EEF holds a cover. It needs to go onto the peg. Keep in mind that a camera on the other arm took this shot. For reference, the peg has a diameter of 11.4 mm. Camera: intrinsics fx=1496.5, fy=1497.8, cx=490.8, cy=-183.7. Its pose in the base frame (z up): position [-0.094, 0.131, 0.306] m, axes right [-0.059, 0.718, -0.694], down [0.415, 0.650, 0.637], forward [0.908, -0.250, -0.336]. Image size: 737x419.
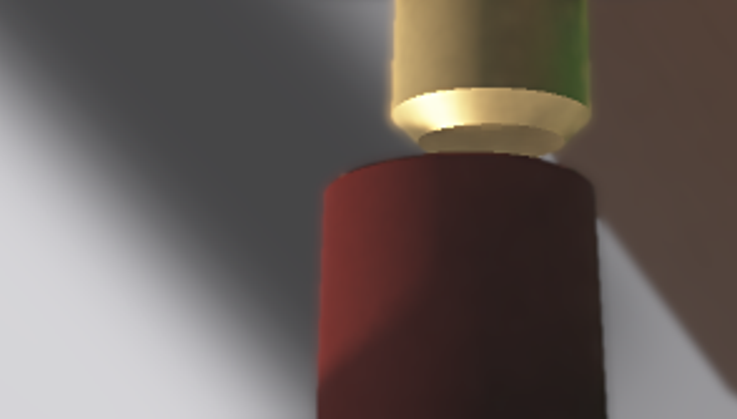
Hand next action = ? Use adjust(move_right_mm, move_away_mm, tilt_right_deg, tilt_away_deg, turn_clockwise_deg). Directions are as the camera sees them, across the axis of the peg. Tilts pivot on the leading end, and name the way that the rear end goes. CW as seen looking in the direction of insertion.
adjust(1.8, -4.4, -1, 3, 0)

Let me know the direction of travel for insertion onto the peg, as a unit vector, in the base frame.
[0.04, -0.69, -0.72]

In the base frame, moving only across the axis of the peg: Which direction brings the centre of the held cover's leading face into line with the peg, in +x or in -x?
-x

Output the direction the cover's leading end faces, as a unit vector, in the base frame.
[0.10, -0.70, -0.71]

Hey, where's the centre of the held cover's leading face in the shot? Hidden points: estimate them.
[460, 191]

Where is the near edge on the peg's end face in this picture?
[492, 123]

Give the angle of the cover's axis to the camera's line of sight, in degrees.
74

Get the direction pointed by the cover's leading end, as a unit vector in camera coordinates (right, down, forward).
[-0.02, -0.87, 0.50]

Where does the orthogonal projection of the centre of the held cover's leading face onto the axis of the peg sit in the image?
[491, 173]

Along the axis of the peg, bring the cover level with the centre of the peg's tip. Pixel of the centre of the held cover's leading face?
[460, 162]
